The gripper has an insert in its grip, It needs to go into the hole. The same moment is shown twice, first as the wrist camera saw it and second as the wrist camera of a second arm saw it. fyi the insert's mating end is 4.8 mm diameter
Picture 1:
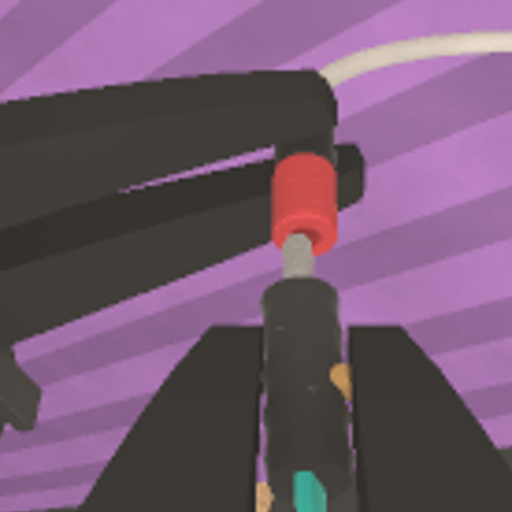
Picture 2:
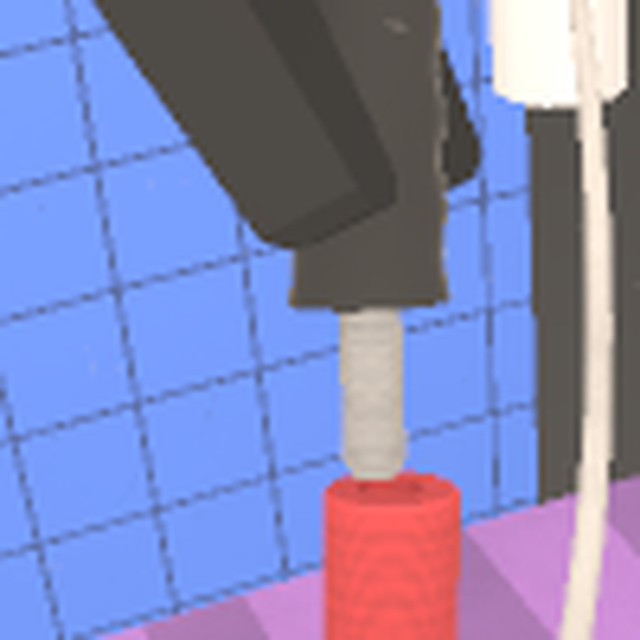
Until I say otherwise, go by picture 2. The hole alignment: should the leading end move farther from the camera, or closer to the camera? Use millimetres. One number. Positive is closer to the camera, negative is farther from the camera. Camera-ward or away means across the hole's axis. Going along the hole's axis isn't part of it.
-0.9
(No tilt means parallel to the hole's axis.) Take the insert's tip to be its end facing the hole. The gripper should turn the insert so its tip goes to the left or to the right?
So the tip goes to the left.
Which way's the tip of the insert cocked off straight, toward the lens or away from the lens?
Toward
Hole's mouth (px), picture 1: [304, 238]
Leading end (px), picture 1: [296, 240]
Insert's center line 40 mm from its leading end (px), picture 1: [308, 447]
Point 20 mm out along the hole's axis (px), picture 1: [305, 335]
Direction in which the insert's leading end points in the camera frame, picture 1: [-0.05, -0.77, 0.63]
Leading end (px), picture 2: [375, 475]
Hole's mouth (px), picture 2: [391, 487]
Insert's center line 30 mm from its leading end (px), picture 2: [361, 87]
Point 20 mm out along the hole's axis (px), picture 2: [391, 235]
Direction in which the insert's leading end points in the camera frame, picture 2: [0.03, 0.94, 0.35]
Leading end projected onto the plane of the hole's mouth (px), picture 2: [375, 490]
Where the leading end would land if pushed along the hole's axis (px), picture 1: [296, 234]
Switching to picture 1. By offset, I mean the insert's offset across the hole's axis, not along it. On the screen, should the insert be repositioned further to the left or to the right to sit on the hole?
It should be repositioned further to the right.
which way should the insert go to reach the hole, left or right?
right
